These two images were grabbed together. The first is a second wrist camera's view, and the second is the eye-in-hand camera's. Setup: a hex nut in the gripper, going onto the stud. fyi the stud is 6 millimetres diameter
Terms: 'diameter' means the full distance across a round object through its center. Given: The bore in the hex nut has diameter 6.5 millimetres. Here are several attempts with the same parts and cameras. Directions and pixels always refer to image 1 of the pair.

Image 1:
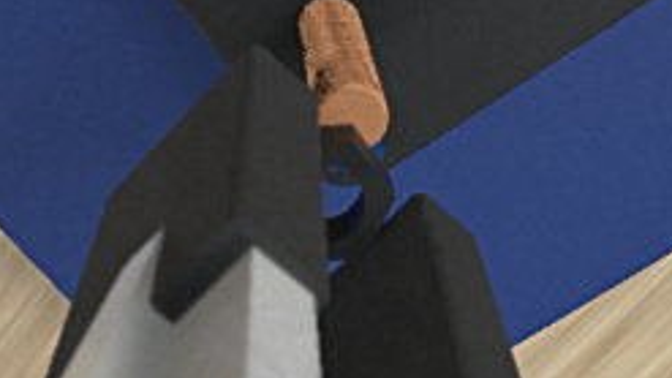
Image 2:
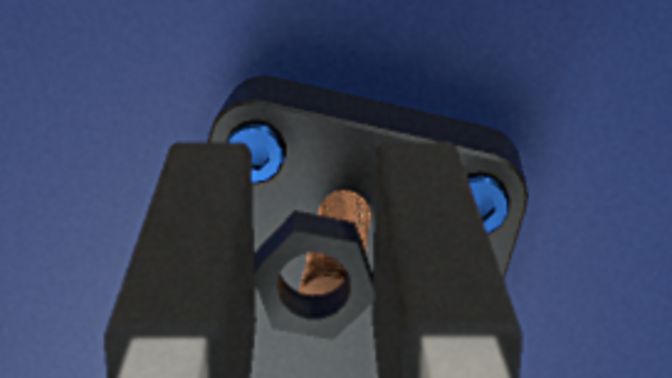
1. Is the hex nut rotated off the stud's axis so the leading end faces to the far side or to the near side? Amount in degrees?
Far side, 5°

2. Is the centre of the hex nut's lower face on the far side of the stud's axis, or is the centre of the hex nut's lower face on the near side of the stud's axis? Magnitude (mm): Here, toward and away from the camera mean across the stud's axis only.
Far side, 4 mm
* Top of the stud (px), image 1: (352, 120)
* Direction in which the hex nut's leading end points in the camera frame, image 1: [-0.03, -0.42, 0.91]

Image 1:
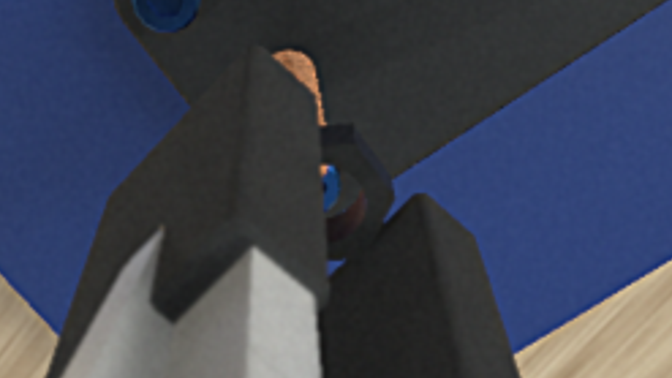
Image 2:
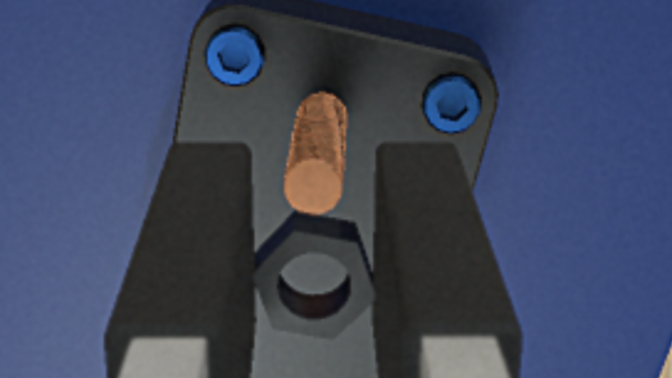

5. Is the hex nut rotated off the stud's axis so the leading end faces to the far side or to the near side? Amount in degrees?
Far side, 2°

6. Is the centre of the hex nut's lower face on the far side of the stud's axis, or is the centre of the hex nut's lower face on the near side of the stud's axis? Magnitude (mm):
Near side, 3 mm
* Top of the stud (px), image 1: (296, 161)
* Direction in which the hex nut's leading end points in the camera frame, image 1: [-0.03, -0.42, 0.91]

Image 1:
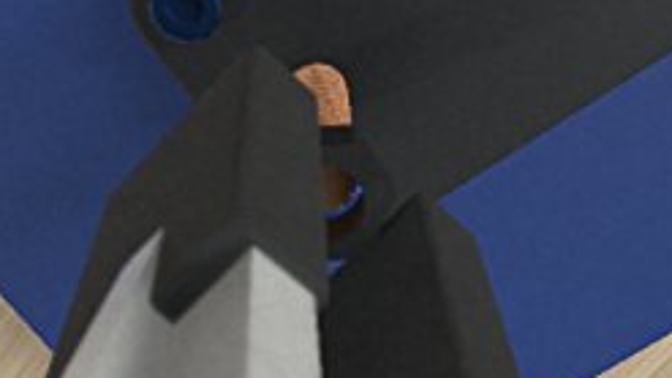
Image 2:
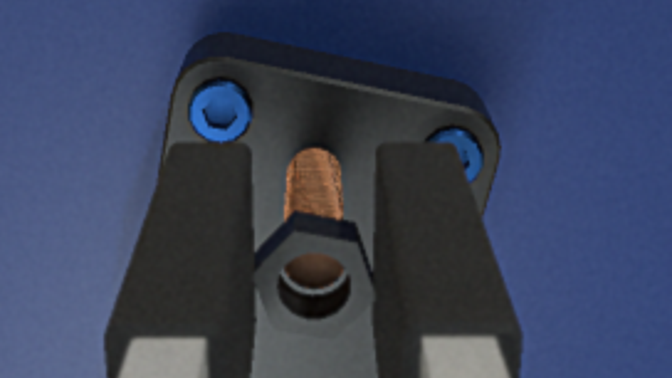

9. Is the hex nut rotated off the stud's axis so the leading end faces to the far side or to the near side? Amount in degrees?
0°

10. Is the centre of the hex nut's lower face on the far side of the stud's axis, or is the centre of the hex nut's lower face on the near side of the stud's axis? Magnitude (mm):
0 mm
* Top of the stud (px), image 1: (322, 180)
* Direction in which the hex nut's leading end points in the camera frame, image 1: [-0.03, -0.42, 0.91]

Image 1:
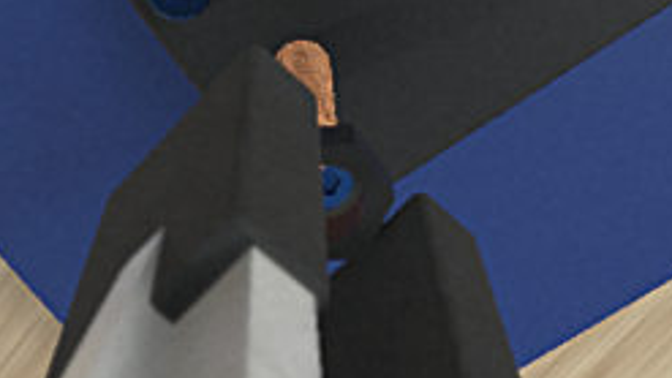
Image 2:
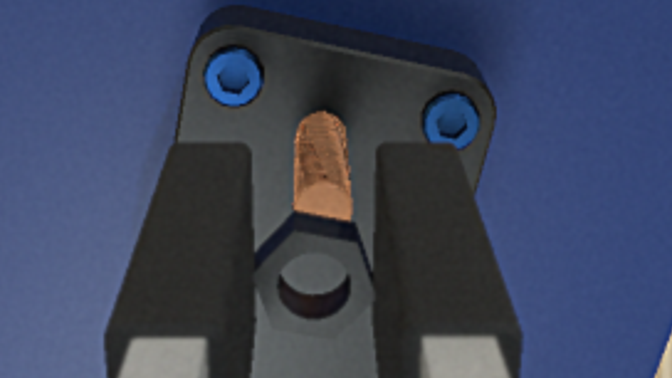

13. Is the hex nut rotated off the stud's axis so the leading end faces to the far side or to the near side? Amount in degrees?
0°

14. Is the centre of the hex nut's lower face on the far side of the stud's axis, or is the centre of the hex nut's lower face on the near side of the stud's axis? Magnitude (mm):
0 mm
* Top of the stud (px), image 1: (304, 143)
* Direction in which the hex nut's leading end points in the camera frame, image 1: [-0.03, -0.42, 0.91]

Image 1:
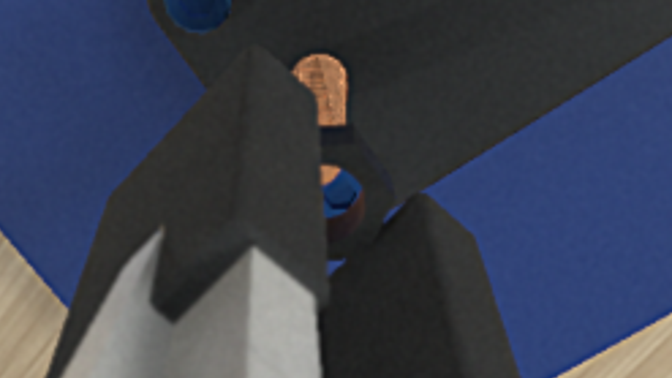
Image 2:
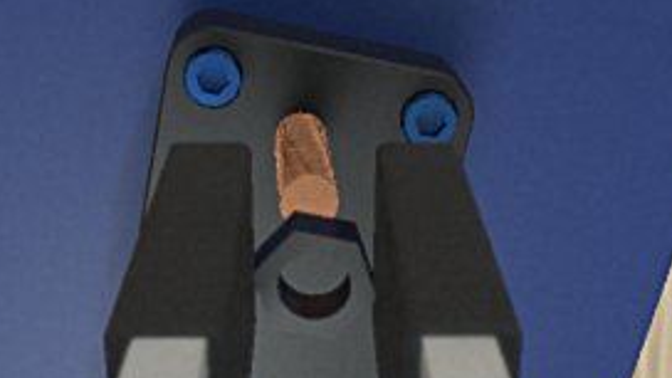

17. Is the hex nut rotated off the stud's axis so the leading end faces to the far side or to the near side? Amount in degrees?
0°

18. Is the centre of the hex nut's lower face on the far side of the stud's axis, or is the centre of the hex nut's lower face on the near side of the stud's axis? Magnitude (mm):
Near side, 2 mm
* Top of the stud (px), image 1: (310, 157)
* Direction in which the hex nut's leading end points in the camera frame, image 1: [-0.03, -0.42, 0.91]
